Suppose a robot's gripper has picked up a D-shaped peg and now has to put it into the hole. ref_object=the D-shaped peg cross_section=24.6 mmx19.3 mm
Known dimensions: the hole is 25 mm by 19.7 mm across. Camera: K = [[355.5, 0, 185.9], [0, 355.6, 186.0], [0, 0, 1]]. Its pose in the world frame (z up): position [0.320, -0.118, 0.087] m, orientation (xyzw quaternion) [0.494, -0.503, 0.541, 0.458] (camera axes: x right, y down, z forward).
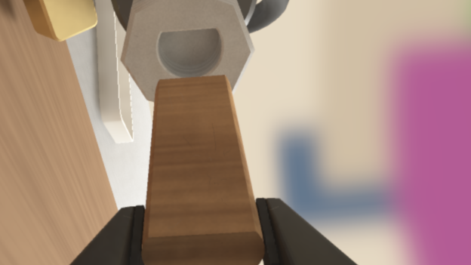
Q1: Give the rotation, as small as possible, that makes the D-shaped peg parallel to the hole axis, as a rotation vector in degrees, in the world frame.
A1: [0, 0, 0]

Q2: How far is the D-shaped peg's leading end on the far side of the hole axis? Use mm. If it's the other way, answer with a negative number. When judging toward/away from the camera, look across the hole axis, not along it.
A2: 0

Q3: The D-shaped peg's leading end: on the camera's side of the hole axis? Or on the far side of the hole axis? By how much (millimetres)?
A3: 0 mm

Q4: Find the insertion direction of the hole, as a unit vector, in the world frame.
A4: [0.75, -0.65, 0.05]

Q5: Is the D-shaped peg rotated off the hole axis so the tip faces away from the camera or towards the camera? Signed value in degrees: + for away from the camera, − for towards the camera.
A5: 0

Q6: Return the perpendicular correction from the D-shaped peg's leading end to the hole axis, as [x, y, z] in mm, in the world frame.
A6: [0.1, 0.1, -0.1]

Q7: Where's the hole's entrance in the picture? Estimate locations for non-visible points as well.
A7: (189, 49)

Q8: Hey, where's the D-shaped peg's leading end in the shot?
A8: (193, 97)

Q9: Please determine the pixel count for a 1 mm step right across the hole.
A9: 2.6

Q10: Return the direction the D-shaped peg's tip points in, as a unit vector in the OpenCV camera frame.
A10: [-0.02, -0.71, 0.71]

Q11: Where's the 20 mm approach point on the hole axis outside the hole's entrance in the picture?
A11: (191, 74)

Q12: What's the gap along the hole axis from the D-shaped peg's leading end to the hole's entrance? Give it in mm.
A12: 35 mm

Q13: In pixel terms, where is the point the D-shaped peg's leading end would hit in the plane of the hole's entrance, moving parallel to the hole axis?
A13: (190, 50)
